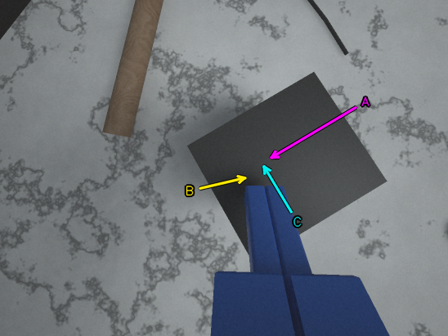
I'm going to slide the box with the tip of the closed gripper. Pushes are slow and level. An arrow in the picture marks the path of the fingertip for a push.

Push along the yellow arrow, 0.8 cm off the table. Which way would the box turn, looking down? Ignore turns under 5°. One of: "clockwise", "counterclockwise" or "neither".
counterclockwise
